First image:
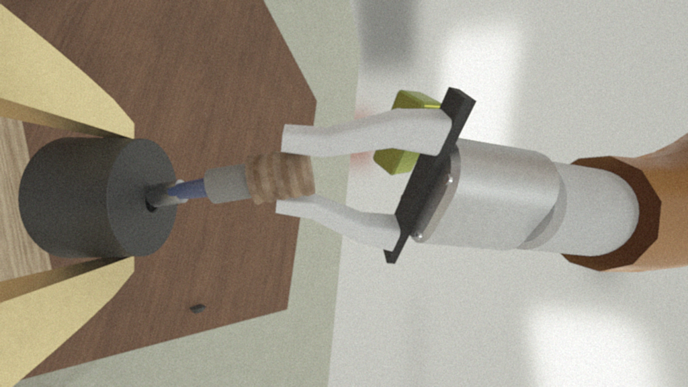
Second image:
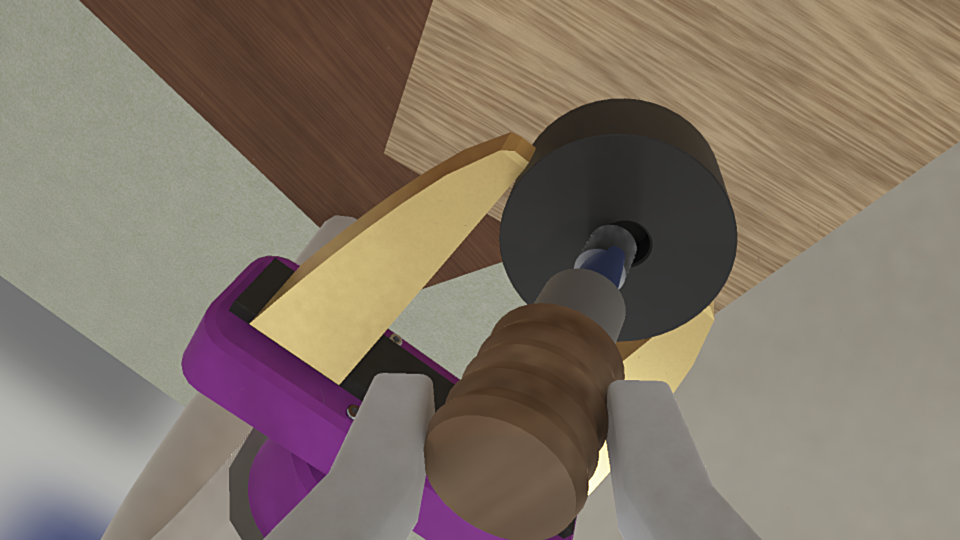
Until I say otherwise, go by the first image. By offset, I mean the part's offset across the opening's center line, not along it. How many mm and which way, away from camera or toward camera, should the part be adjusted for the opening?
1.6 mm away from the camera.

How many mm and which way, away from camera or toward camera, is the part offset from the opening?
1.6 mm toward the camera.

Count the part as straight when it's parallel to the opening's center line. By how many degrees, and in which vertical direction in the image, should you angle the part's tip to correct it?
9° up

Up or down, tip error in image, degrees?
Down 9°

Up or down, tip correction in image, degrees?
Up 9°

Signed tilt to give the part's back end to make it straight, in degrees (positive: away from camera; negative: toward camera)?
+6°

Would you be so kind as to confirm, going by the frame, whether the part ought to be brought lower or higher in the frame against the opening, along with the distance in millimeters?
Lower, 2.1 mm

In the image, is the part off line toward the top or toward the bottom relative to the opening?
Toward the top

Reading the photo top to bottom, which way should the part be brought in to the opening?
Toward the bottom
